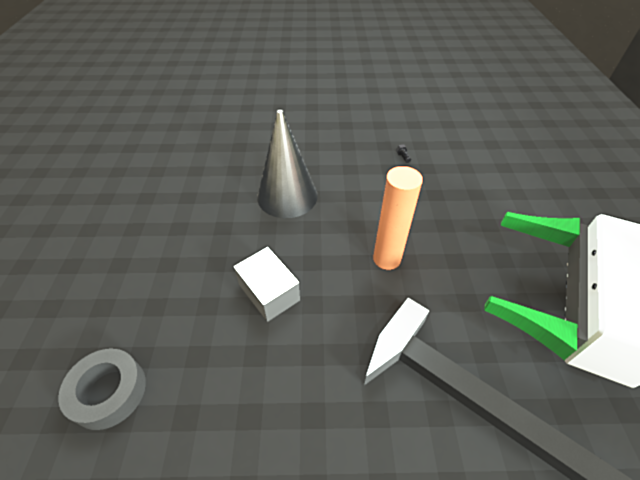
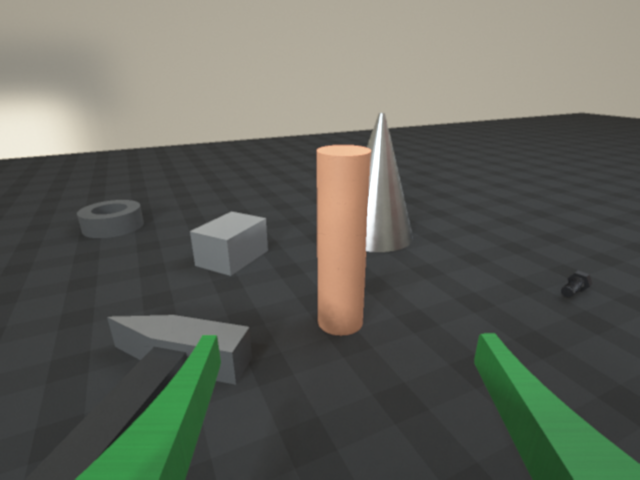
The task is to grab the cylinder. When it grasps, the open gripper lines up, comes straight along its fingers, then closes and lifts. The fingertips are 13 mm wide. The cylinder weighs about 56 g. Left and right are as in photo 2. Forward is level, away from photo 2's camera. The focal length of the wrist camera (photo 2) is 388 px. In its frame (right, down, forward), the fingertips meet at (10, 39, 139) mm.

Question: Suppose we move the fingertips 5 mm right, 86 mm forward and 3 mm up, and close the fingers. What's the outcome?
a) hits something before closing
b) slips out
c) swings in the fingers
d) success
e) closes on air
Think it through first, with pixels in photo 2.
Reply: Open fingertips: (263, 241) and (429, 240)
Their height above the table: 56 mm
Way in: clear.
The fingers overlap it by 11 mm from their tips.
Width at the pads: 26 mm
Once gripped, the pads press on it about 15° from head-on.
Weight: about 56 g
Center of mass: (341, 244)
The pads can hold that.
Answer: d

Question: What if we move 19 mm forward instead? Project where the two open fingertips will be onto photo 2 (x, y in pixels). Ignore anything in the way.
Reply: (230, 317) and (459, 316)

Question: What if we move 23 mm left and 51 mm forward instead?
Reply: (195, 278) and (388, 277)

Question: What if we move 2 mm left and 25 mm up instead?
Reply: (204, 287) and (482, 286)
